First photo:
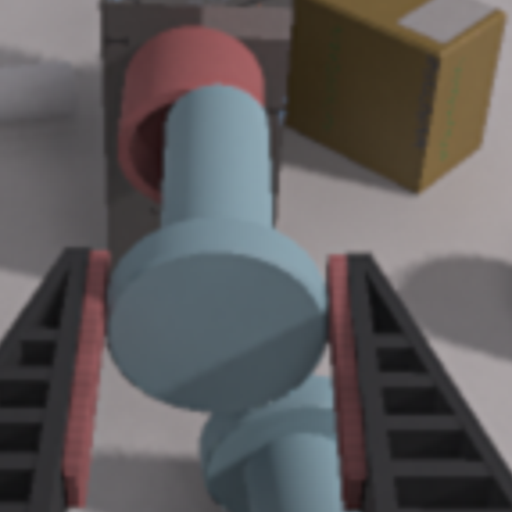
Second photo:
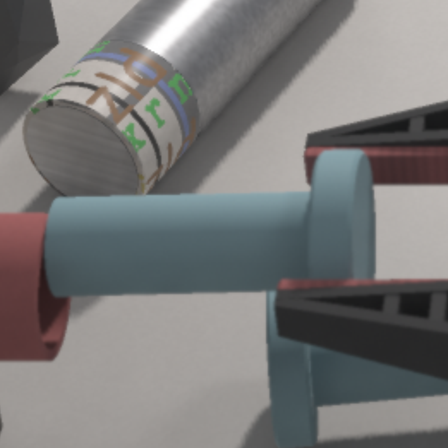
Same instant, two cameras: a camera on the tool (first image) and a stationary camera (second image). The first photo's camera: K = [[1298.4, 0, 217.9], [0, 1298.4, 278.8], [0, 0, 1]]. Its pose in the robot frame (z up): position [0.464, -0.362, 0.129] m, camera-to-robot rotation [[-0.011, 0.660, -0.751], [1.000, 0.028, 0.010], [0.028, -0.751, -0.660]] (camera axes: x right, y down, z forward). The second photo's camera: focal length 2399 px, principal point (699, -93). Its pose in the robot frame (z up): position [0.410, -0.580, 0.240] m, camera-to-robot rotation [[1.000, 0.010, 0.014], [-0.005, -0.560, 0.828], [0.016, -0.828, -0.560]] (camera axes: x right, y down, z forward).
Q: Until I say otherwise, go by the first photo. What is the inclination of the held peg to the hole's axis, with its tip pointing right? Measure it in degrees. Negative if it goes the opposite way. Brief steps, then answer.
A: Tip at (217, 128)
30 mm back along its center line: (216, 288)
If it were straight, that would be at (213, 296)
The difference has a component of 2.7 px right
At about 9.82 px/mm, that's 2.7 / 9.82 = 0.3 mm
Its back end leans asin(0.3 / 30) = 1° that way, so its tip points left
Answer: -1
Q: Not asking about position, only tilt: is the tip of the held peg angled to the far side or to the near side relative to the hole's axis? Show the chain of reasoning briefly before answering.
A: If it were straight, the held peg would be seen about 35° from end-on
It's seen about 33° from end-on
Its back end leans 35 - 33 = 2° to the near side, so its tip points to the far side
Answer: Far side
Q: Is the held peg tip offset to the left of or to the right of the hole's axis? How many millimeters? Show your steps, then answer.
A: Tip at (217, 128), hole at (191, 151)
Gap along the axis ≈ 0.4 mm
Pushed straight in, it lands at (217, 126)
Its miss has a component of 25.2 px right
Scale that way ≈ 8.29 px/mm
Offset = 25.2 / 8.29 = 3.0 mm
Answer: 3.0 mm right
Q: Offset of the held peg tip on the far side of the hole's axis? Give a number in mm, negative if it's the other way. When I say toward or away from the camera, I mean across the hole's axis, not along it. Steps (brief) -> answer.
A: The first photo: tip at (217, 128), hole at (191, 151)
The second photo: tip at (58, 247), hole at (53, 287)
Let g be the gap along the axis, d the offset away from the first photo's camera, and s the offset to the right in the first photo
s ≈ 3.0 mm
In the first photo it looks -2.9 mm out along the axis: 0.58 g + 0.81 d - 0.01 s = -2.9
In the second photo it looks 0.3 mm out along the axis: 0.97 g + 0.16 d + 0.18 s = 0.3
Solving: g = 0.4 mm, d = -3.8 mm
Answer: -3.8
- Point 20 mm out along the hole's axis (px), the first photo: (186, 258)
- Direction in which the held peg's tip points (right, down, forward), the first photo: [0.00, -0.63, 0.77]
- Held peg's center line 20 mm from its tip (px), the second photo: (222, 243)
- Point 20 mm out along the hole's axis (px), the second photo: (218, 288)
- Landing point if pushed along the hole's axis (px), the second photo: (55, 247)
